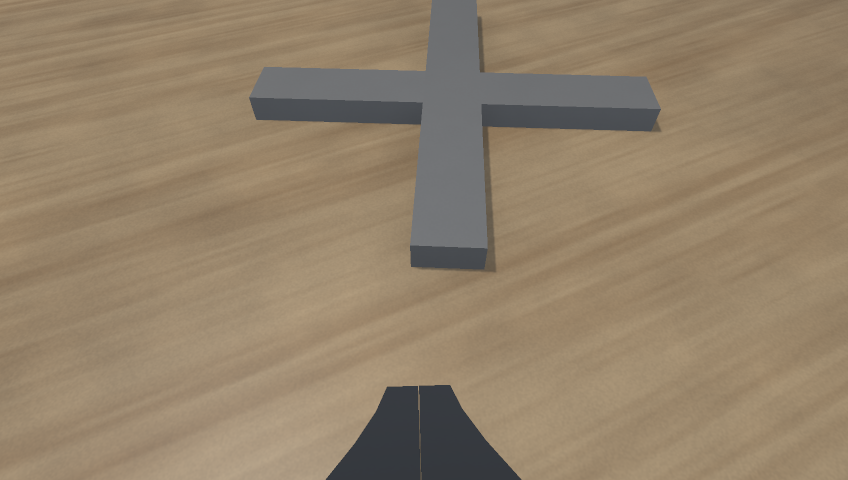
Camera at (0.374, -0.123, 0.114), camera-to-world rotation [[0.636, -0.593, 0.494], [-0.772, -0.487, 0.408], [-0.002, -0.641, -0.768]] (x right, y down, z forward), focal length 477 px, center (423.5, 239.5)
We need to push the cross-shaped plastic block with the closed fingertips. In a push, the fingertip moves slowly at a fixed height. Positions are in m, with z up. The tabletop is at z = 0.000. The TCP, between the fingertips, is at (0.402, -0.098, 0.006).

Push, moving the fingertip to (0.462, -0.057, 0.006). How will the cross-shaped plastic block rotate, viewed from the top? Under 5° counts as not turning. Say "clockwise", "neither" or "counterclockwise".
neither
